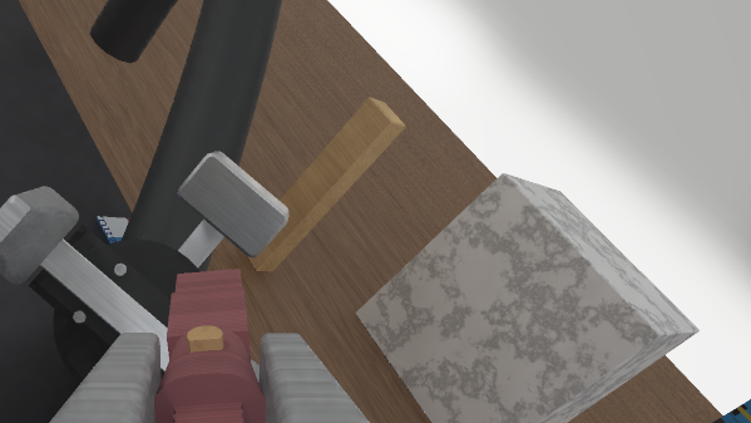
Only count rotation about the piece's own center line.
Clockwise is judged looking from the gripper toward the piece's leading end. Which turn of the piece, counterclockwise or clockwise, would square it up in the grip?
clockwise

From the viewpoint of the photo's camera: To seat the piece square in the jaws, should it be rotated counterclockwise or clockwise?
clockwise
